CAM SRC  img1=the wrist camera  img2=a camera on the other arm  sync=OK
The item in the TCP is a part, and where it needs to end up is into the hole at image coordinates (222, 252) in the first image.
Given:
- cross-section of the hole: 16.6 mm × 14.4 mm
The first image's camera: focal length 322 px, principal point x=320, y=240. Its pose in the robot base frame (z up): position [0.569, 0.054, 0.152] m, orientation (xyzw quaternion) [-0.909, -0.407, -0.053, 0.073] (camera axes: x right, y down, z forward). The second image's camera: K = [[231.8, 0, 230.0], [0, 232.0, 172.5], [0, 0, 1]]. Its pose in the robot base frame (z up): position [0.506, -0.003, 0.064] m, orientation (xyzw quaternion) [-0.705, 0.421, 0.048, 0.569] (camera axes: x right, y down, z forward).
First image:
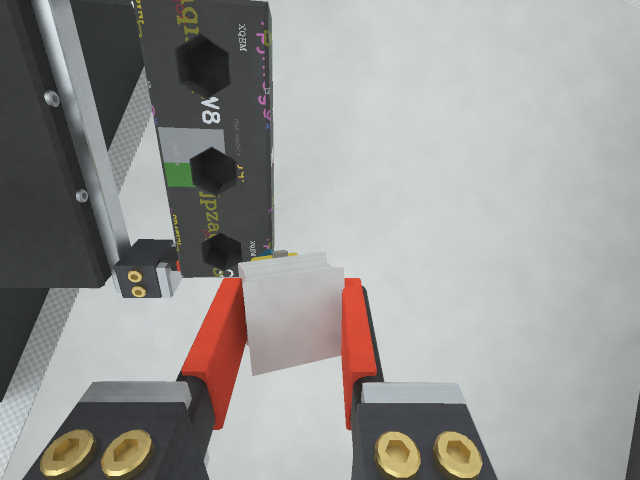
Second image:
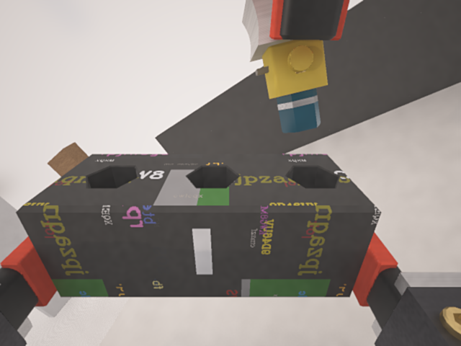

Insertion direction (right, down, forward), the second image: [0.00, 0.89, 0.46]
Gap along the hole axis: 0.97 cm
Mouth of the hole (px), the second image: x=312, y=175
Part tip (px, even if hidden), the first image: x=269, y=266
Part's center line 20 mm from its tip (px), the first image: x=280, y=287
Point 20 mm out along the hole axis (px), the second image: x=324, y=112
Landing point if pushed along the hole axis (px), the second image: x=298, y=153
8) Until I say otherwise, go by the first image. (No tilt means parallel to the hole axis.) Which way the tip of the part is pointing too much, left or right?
It points too much to the left.
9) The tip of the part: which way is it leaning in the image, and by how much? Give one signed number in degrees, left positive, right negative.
8.6°
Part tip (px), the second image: x=301, y=128
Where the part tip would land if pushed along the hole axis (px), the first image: x=270, y=253
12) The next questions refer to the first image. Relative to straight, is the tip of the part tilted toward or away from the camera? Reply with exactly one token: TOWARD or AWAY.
AWAY
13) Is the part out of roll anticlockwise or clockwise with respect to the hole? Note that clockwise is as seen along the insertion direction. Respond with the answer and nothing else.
Anticlockwise
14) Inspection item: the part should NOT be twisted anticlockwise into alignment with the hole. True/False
True
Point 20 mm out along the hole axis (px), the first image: x=212, y=283
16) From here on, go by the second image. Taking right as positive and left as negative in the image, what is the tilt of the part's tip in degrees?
16.4°
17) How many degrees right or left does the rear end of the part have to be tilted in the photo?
16.4° right.
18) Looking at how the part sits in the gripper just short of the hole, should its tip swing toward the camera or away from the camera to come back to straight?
Its tip should swing 6.9° away from the camera.
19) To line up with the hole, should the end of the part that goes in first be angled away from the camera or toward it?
away
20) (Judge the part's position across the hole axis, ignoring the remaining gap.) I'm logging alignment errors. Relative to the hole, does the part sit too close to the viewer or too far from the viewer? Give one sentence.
It sits too far from the viewer.
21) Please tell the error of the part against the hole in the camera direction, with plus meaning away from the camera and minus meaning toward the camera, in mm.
+17.6 mm
